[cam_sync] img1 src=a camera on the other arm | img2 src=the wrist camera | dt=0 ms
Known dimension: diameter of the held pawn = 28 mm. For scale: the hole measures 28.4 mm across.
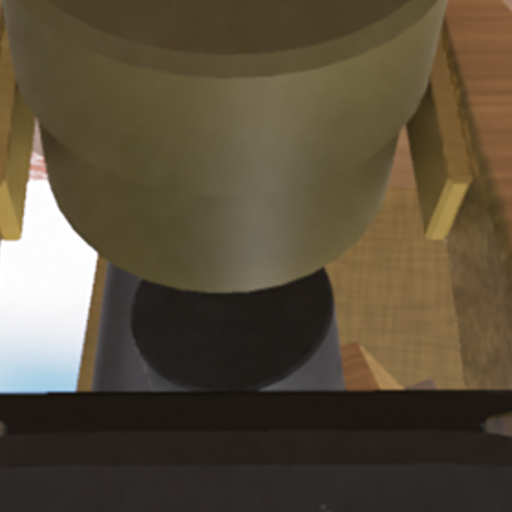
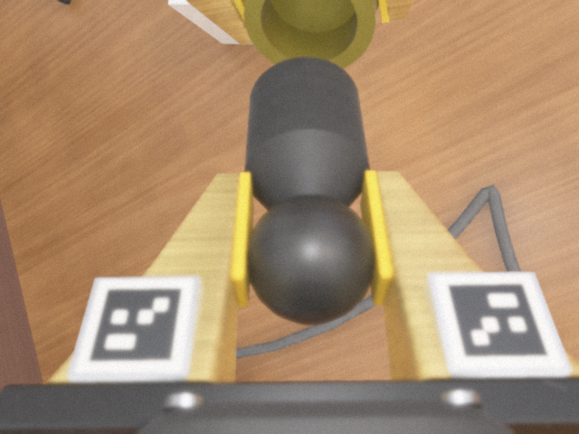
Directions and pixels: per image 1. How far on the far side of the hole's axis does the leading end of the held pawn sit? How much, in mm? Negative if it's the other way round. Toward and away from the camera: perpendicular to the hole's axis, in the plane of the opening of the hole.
0.5
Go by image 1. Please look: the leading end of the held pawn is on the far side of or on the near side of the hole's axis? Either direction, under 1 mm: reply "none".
none
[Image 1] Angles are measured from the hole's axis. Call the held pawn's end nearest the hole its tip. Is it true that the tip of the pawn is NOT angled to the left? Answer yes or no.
no
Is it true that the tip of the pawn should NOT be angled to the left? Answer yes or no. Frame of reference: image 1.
yes
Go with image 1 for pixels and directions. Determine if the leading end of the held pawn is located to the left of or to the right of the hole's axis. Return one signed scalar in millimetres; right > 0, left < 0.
2.5
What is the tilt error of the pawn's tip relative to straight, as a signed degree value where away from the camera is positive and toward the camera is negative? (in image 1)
+4°
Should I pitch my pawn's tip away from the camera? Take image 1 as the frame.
No.
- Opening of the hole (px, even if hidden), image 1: (216, 145)
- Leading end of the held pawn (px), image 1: (230, 301)
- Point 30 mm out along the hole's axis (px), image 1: (212, 294)
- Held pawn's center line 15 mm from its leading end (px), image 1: (245, 364)
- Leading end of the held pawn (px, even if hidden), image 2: (304, 103)
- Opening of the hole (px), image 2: (308, 23)
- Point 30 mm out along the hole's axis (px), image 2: (295, 98)
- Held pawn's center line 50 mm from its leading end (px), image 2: (310, 270)
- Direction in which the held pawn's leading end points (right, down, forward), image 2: [-0.01, -0.78, 0.62]
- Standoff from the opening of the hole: 32.2 mm
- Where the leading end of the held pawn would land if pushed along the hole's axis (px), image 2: (317, 23)
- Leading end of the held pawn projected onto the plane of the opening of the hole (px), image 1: (238, 143)
